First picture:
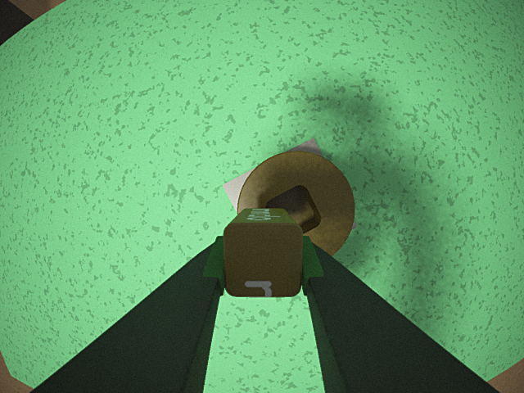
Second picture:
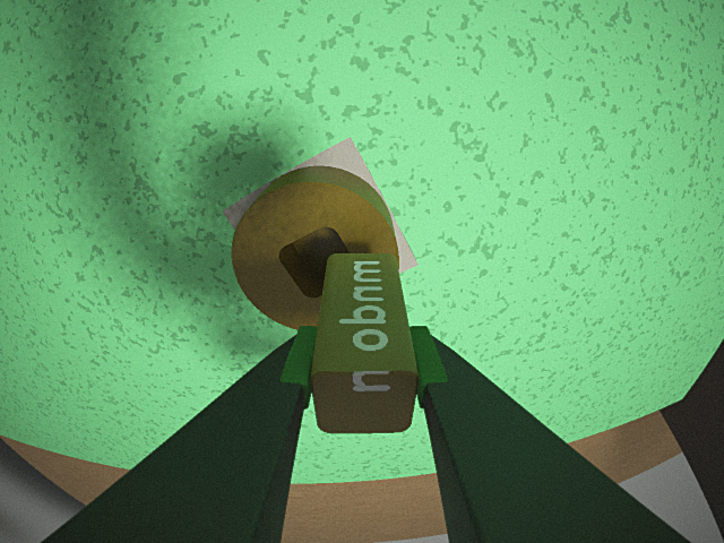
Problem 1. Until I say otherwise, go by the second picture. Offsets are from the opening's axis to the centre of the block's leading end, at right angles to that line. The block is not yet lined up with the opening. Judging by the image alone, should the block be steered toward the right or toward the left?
Toward the left
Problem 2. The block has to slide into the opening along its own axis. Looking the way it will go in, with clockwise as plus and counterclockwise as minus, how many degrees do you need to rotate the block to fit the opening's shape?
-28°
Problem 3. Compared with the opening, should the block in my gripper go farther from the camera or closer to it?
It should go farther from the camera.
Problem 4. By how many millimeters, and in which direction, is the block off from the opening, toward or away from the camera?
9.4 mm toward the camera
